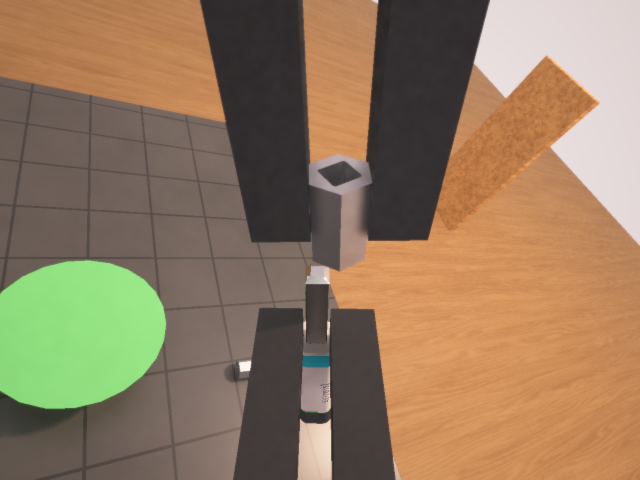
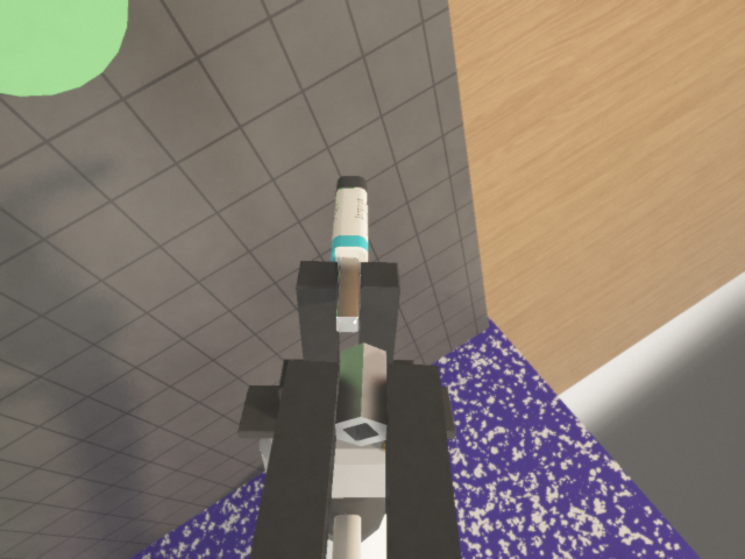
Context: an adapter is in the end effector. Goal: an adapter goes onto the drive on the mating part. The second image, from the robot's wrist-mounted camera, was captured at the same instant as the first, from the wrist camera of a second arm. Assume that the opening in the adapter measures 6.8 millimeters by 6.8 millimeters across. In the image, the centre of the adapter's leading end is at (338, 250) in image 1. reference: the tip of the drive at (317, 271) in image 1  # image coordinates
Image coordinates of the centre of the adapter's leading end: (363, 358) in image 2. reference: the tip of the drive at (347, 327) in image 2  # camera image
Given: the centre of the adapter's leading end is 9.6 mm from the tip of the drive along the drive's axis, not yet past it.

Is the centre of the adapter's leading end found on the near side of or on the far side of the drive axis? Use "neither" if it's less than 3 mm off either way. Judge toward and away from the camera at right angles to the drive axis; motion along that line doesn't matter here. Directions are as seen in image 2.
neither
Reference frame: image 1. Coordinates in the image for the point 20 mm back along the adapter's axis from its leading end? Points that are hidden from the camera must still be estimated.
(339, 182)
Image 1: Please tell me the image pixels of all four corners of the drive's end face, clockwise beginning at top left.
(307, 263), (327, 264), (327, 278), (307, 278)
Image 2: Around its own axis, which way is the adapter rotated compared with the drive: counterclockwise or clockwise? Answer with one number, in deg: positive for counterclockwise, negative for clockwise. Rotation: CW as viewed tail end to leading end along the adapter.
31
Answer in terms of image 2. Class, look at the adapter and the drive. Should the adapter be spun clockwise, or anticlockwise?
clockwise
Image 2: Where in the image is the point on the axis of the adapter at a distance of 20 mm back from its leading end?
(361, 423)
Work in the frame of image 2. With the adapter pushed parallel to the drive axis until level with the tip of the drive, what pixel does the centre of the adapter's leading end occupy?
(363, 332)
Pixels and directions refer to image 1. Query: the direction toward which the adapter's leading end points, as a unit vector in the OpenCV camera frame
[0.02, 0.71, 0.70]
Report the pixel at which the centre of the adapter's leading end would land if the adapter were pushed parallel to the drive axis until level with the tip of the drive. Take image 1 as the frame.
(336, 277)
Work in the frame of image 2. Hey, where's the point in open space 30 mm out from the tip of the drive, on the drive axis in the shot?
(344, 419)
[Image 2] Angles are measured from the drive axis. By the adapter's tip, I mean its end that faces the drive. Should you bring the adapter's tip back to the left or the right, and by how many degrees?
The left, 2°
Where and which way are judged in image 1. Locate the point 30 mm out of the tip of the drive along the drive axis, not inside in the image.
(318, 173)
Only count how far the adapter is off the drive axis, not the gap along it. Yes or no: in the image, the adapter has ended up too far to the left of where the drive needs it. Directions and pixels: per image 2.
No
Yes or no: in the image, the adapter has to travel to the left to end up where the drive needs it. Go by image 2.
Yes
